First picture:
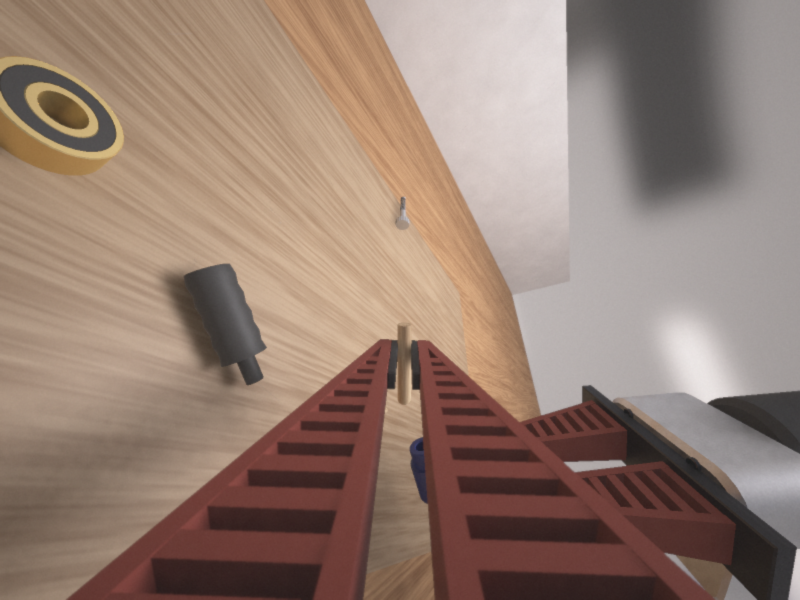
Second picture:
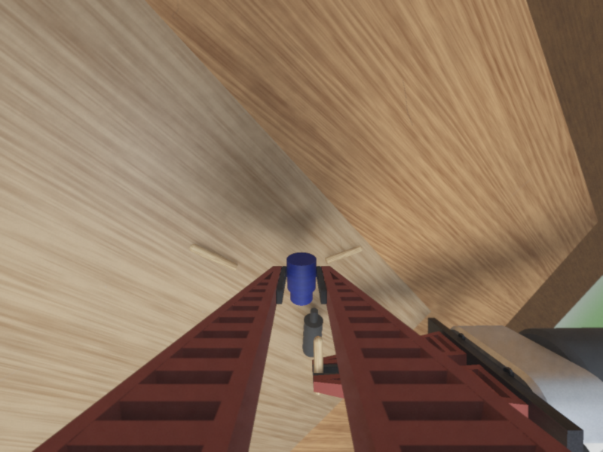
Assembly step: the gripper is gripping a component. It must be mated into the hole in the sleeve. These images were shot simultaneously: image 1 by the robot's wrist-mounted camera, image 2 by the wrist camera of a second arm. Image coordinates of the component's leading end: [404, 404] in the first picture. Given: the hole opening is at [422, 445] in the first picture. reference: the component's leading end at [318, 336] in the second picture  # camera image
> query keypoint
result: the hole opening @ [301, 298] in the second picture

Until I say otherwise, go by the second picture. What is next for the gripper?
Tilt the component's back end 16° away from the camera, pivoting on its tip. Shift the component 10 mm left and 1 mm towards the camera. Then guide it straight in.
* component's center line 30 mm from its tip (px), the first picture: [404, 331]
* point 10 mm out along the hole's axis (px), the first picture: [416, 425]
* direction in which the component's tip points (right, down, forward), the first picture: [0.00, 0.98, 0.20]
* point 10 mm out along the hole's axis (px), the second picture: [301, 314]
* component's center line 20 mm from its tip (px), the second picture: [318, 370]
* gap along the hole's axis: 27 mm
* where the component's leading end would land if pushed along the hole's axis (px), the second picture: [319, 297]
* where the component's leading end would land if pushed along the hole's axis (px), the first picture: [421, 461]
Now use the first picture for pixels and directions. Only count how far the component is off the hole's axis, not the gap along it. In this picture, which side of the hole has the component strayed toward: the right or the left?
It has strayed toward the left.
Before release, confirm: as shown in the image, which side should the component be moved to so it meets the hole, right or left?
Right
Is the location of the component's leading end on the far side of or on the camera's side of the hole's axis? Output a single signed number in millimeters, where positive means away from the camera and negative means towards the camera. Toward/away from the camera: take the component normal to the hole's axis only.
-9
